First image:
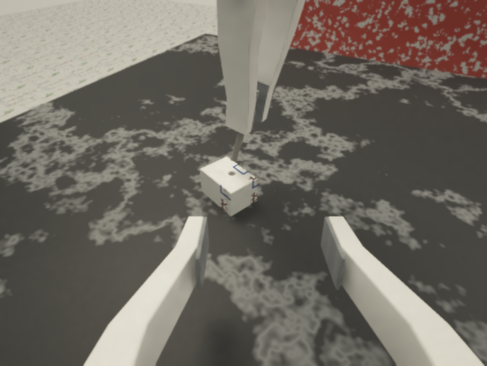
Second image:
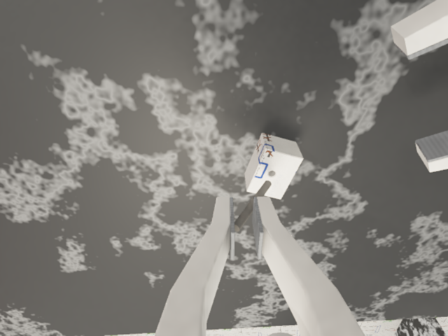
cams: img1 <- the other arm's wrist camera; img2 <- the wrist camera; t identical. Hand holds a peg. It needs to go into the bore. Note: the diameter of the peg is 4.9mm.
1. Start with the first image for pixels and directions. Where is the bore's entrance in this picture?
(231, 173)
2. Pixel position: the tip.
(233, 160)
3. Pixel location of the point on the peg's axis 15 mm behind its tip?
(238, 141)
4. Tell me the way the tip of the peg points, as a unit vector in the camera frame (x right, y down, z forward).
[-0.29, 0.93, 0.21]
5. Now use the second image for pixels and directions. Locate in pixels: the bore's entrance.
(272, 174)
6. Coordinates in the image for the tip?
(268, 183)
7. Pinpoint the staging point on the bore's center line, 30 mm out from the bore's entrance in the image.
(279, 204)
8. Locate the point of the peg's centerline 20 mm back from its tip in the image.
(255, 201)
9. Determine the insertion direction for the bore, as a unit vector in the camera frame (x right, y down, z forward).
[0.00, -0.57, 0.82]
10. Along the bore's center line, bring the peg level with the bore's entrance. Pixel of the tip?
(266, 175)
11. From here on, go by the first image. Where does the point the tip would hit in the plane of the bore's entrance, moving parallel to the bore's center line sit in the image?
(233, 170)
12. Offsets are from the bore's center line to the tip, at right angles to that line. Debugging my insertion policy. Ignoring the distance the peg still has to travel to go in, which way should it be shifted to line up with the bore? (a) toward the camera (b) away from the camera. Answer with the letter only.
a
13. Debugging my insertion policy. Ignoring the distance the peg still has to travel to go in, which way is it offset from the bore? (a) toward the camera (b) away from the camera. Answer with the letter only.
b
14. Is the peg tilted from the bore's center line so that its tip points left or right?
left
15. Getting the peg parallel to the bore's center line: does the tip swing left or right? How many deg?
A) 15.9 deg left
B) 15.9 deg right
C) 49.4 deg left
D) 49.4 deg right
B
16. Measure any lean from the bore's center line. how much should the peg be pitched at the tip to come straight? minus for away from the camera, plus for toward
-26.4°
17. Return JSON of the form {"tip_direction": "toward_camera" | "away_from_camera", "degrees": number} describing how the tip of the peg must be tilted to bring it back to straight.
{"tip_direction": "away_from_camera", "degrees": 26.4}
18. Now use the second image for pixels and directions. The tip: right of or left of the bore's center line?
left
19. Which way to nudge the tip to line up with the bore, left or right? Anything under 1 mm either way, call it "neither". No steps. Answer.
right
